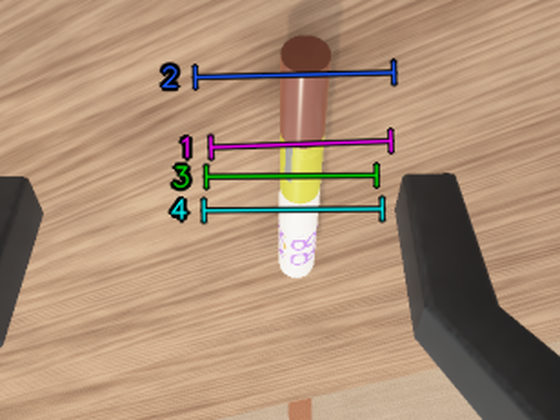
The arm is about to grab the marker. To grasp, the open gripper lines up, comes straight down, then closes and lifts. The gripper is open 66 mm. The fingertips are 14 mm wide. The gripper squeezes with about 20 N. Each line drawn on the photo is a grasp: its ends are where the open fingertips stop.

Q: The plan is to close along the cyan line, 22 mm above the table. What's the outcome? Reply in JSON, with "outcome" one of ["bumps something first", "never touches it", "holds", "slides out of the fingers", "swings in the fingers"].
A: {"outcome": "never touches it"}
